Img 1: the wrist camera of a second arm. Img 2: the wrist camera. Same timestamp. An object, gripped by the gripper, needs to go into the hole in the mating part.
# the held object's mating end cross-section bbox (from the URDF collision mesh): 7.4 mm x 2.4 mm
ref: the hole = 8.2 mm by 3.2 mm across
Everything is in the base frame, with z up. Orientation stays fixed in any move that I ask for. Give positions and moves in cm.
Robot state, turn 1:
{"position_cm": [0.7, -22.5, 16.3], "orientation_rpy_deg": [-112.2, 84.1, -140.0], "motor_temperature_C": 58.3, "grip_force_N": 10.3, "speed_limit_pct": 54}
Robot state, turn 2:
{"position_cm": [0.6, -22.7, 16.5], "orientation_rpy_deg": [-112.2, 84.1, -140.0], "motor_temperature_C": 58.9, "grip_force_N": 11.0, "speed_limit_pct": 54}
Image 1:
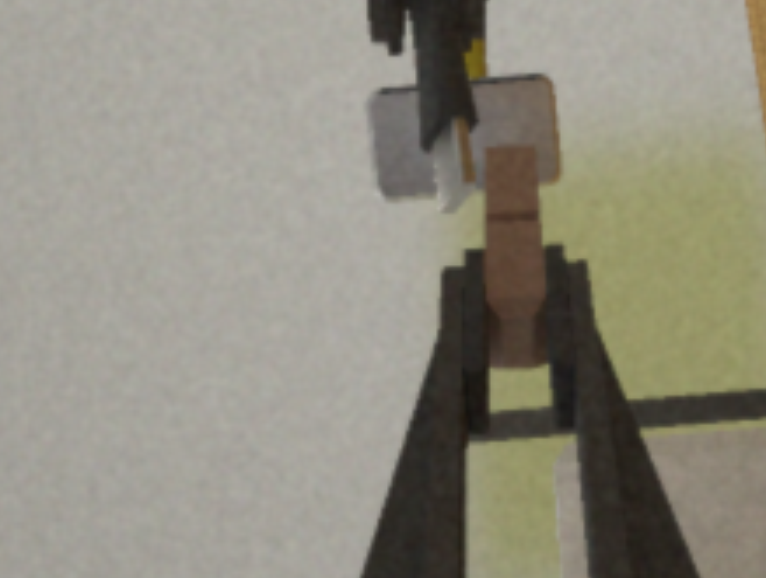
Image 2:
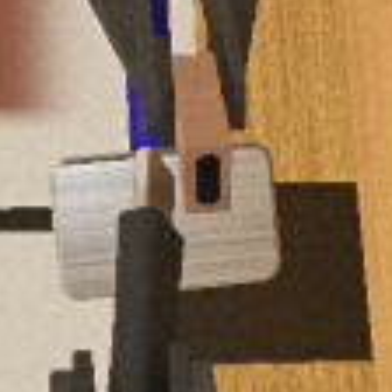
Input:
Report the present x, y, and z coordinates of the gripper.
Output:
[0.6, -22.7, 16.5]

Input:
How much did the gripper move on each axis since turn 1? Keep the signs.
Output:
[-0.1, -0.2, 0.2]
